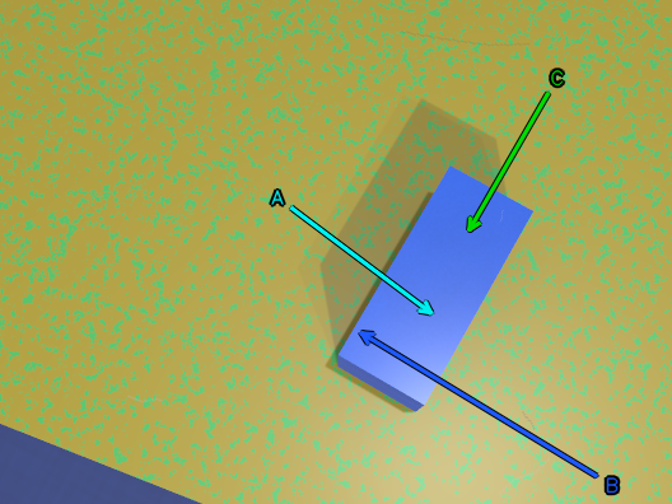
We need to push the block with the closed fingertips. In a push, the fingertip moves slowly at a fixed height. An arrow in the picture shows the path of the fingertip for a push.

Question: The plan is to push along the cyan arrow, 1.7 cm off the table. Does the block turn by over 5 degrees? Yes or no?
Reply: Yes

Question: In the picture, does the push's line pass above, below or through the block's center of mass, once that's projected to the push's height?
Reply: Below it

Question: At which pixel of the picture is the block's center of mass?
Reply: (432, 291)

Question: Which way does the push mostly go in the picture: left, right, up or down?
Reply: right

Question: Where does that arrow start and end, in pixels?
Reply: From (292, 208) to (430, 312)
